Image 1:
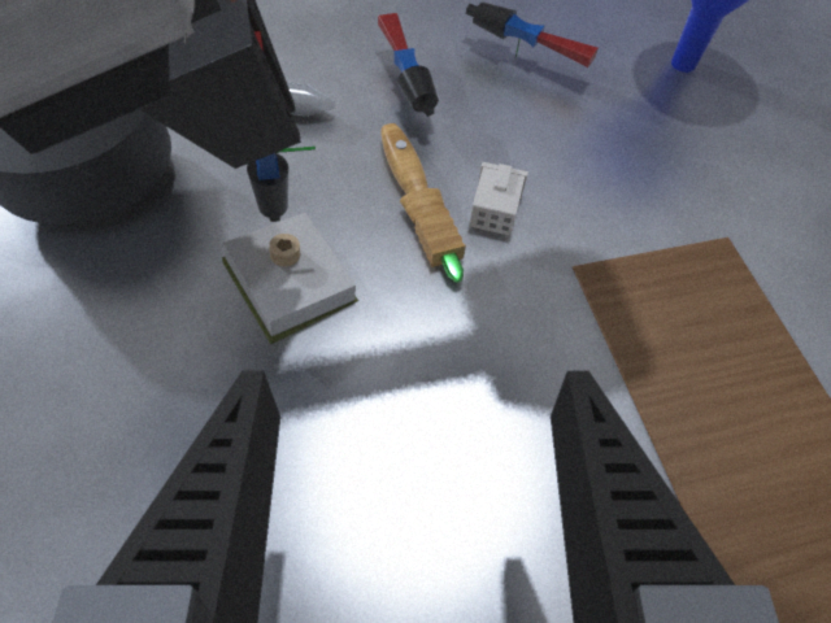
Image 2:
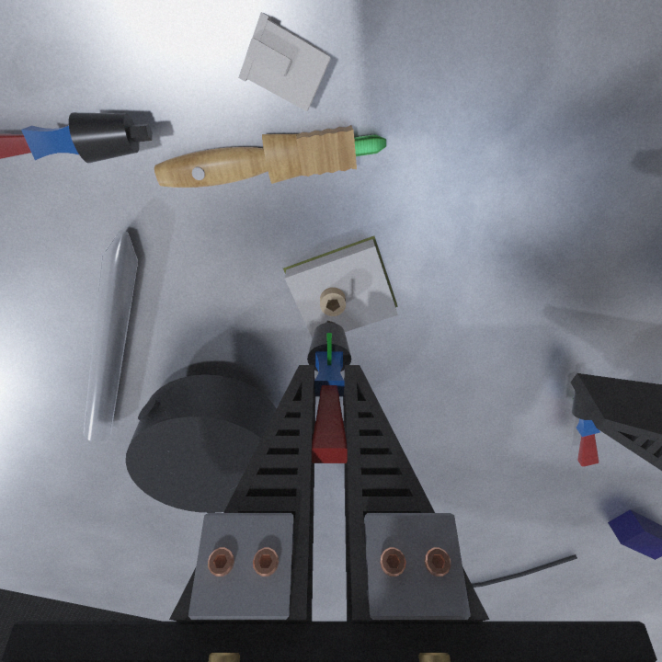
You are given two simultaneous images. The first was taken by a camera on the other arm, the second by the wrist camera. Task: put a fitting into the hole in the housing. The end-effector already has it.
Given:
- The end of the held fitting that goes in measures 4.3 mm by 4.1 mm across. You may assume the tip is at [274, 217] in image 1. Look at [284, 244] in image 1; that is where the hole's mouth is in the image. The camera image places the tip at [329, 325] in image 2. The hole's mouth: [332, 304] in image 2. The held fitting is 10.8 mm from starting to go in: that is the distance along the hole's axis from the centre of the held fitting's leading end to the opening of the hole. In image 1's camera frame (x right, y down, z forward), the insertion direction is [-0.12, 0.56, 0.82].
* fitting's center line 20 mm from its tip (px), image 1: [267, 164]
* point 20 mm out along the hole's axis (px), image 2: [334, 334]
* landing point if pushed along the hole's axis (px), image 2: [329, 310]
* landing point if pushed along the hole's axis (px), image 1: [277, 241]
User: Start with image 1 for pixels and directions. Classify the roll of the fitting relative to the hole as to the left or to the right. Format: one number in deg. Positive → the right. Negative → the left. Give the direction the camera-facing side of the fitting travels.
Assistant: -20
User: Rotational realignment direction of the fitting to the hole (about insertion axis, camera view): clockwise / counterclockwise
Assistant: counterclockwise
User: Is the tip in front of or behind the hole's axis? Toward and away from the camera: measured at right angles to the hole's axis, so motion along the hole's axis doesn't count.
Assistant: behind
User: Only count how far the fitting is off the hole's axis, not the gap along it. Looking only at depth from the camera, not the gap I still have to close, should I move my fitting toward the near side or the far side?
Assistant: Toward the near side.
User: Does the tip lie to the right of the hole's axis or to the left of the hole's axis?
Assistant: left
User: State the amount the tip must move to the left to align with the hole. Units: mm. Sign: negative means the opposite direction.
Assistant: -2.1
